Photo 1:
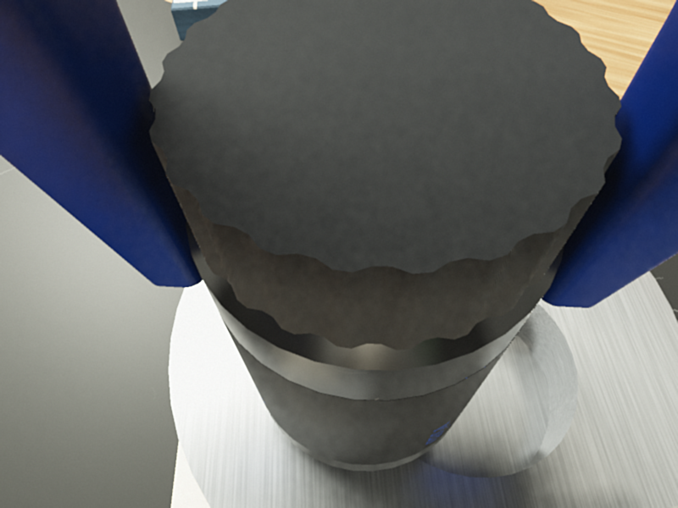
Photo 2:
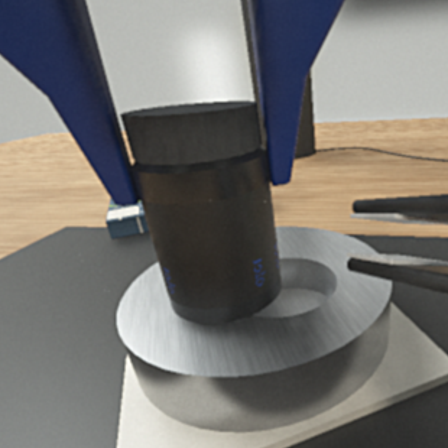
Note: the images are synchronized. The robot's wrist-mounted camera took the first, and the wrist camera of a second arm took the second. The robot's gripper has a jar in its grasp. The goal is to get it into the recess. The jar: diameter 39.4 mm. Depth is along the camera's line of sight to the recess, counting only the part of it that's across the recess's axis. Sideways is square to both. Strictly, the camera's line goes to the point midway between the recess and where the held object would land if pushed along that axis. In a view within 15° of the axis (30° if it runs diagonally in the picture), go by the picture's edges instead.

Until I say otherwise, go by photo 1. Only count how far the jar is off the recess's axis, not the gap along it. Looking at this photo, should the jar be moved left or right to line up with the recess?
It should be moved right.
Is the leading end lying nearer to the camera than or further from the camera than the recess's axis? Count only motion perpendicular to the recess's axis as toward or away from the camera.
nearer
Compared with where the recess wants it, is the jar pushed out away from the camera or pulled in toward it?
Pulled in
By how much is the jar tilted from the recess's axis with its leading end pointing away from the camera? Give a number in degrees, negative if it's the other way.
0
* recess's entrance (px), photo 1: (466, 360)
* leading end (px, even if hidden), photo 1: (362, 362)
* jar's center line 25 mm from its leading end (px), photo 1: (366, 301)
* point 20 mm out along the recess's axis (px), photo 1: (491, 315)
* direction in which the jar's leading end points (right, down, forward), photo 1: [0.02, 0.55, 0.83]
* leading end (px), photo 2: (228, 294)
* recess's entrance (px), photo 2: (282, 283)
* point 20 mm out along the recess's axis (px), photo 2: (277, 235)
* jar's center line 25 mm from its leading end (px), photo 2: (216, 231)
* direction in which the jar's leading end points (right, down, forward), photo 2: [0.06, 0.90, 0.44]
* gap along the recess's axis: 1.0 mm
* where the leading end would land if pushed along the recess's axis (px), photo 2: (229, 296)
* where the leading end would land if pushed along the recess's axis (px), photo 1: (362, 364)
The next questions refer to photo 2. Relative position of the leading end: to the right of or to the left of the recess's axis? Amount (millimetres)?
20.1 mm left
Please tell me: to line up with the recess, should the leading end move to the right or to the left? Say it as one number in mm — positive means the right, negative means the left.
+20.1
